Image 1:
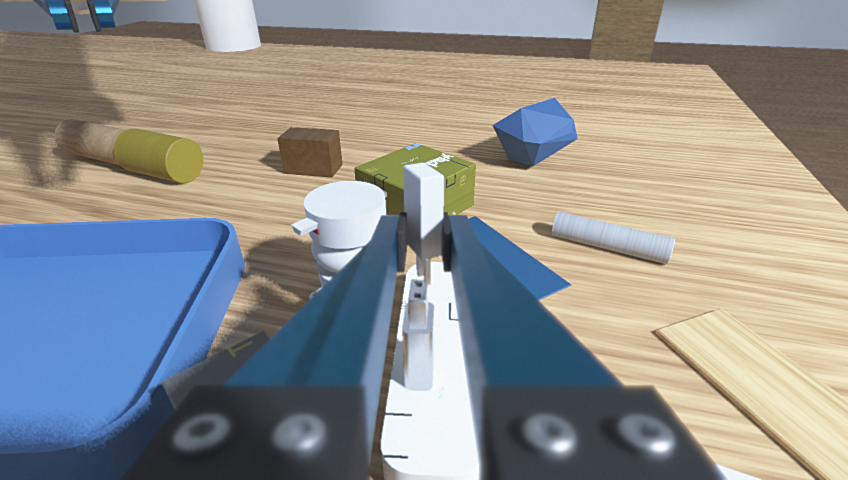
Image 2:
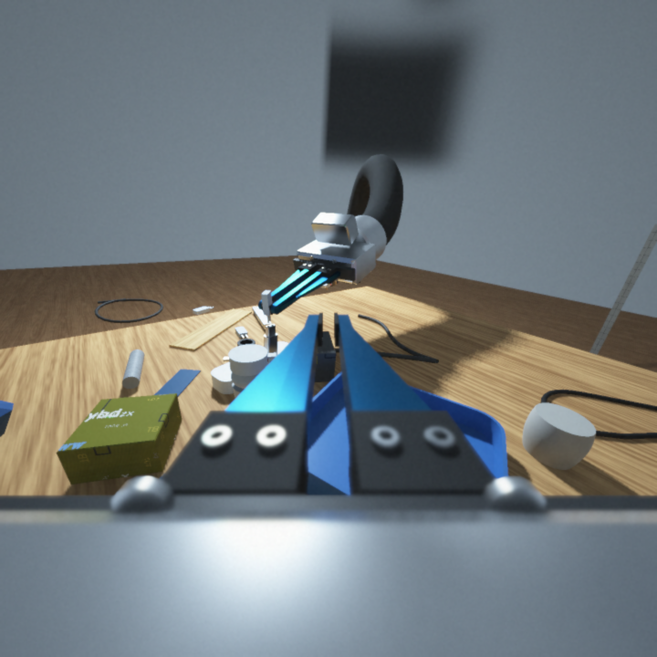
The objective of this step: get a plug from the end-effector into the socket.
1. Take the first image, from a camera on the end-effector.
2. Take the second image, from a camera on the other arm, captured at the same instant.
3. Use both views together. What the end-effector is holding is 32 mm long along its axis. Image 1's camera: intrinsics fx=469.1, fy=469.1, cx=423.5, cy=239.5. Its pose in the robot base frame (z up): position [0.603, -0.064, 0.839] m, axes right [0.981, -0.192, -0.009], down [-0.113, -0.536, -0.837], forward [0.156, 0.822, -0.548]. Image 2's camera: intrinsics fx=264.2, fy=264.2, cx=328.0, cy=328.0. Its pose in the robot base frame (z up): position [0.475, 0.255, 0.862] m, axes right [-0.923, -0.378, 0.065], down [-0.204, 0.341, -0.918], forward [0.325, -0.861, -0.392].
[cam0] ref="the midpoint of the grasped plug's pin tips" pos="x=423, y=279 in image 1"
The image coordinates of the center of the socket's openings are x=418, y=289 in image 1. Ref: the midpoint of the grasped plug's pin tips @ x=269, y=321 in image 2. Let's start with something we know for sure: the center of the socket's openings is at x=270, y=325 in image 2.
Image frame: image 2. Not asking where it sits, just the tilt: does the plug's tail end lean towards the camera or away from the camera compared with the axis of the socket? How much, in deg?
4° towards
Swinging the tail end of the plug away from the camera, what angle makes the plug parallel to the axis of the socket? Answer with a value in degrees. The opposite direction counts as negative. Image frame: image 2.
4
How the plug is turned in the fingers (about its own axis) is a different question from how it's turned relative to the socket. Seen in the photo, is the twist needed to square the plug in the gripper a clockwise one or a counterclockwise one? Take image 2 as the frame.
It's a clockwise twist.
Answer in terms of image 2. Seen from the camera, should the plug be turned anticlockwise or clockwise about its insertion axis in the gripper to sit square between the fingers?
Clockwise
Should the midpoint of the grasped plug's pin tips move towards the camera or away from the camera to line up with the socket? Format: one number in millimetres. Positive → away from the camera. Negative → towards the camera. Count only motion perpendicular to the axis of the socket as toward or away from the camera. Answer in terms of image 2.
-1
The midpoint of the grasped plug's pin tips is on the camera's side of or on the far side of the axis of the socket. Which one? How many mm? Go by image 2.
1 mm to the far side
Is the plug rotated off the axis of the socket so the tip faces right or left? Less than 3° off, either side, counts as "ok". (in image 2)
right
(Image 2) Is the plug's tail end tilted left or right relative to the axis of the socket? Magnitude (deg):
4° left
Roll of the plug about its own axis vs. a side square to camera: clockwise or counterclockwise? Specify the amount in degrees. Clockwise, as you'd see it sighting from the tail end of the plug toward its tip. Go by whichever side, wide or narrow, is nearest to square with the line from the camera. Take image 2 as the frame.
Can't tell exactly from this view: probably between 44° clockwise and 27° counterclockwise. A closer look or another angle would help.
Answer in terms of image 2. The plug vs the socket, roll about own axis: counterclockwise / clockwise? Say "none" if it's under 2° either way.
counterclockwise
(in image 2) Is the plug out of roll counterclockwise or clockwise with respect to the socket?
counterclockwise
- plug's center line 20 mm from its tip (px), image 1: x=423, y=215
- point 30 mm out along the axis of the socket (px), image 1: x=416, y=196
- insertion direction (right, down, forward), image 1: [0.01, 0.84, 0.55]
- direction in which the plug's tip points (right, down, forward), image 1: [0.00, 0.89, 0.46]
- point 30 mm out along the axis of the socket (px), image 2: x=269, y=297
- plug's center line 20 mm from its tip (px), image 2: x=267, y=304
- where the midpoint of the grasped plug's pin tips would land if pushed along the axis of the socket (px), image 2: x=269, y=325
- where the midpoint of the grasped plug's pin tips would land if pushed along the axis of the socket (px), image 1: x=423, y=289
